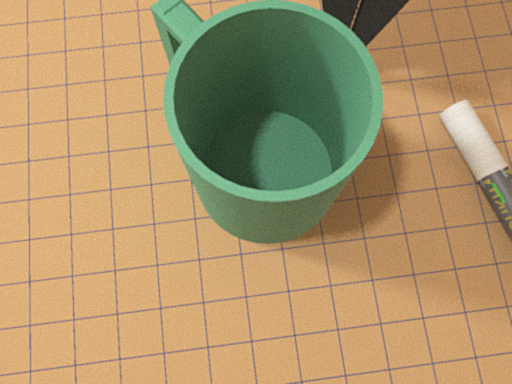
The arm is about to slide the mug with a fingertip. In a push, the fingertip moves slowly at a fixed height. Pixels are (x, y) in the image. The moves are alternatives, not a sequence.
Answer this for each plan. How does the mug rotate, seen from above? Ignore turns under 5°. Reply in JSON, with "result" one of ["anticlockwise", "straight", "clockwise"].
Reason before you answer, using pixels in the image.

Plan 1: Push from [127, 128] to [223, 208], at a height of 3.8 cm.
Center of mass: [259, 137]
Looking along the push, its line passes 3.5 cm right of the center of mass.
Pushing on the right turns it counterclockwise.
Answer: {"result": "anticlockwise"}

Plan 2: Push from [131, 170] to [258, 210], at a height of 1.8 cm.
Center of mass: [259, 137]
Looking along the push, its line passes 2.8 cm right of the center of mass.
Pushing on the right turns it counterclockwise.
Answer: {"result": "anticlockwise"}

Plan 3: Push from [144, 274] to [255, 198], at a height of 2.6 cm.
Center of mass: [259, 137]
Looking along the push, its line passes 1.9 cm right of the center of mass.
Pushing on the right turns it counterclockwise.
Answer: {"result": "anticlockwise"}

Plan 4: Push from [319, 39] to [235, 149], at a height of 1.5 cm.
Center of mass: [259, 137]
Looking along the push, its line passes 1.2 cm right of the center of mass.
Pushing on the right turns it counterclockwise.
Answer: {"result": "anticlockwise"}

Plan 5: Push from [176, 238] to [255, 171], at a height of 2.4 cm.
Center of mass: [259, 137]
Looking along the push, its line passes 0.7 cm right of the center of mass.
Pushing on the right turns it counterclockwise.
Answer: {"result": "anticlockwise"}
